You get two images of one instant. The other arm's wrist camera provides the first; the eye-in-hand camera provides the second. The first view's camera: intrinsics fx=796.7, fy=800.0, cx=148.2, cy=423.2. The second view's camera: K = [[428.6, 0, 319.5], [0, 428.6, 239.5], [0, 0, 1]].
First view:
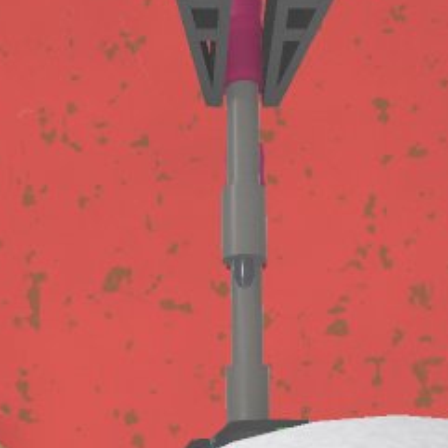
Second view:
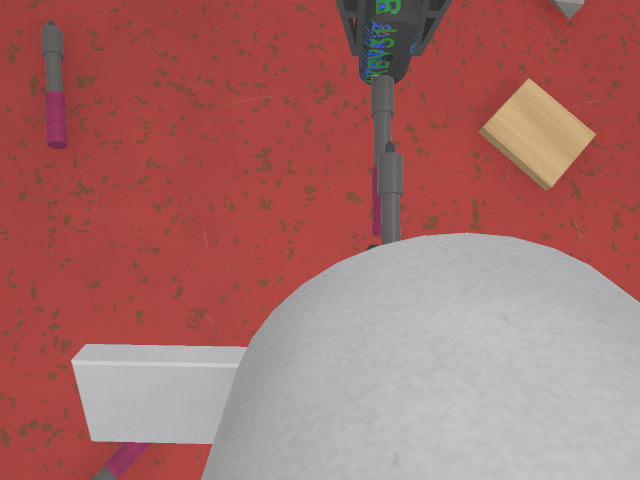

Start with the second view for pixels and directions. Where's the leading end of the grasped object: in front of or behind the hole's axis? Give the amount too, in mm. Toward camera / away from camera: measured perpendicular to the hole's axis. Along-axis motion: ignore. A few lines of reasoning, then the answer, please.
The second view: tip at (389, 142), hole at (387, 58)
The first view: tip at (244, 286), hole at (258, 429)
Let g be the gap along the axis, d the offset away from the second view's camera, and s the offset to the right in the second view
s ≈ 0.6 mm
In the second view it looks 26.1 mm out along the axis: 0.86 g + 0.52 d = 26.1
In the first view it looks 26.1 mm out along the axis: 1.0 g - 0.08 d + 0.02 s = 26.1
Solving: g = 26.6 mm, d = 6.2 mm
So: 6.2 mm behind
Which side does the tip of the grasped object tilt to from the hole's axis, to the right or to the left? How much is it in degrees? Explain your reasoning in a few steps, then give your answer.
Tip at (389, 142)
30 mm back along its center line: (390, 231)
If it were straight, that would be at (390, 231)
The difference has a component of 0.0 px to the left
At about 3.14 px/mm, that's 0.0 / 3.14 = 0.0 mm
Its rear end leans asin(0.0 / 30) = 0° that way
So: 0°
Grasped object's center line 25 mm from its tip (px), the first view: (243, 154)
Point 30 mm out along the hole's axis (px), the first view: (256, 258)
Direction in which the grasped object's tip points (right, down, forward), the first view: [0.00, 1.00, -0.09]
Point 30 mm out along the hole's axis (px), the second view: (388, 145)
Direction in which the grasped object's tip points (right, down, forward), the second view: [0.02, -0.99, 0.15]
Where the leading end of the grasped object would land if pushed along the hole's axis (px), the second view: (389, 68)
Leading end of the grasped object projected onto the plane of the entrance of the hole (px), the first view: (246, 432)
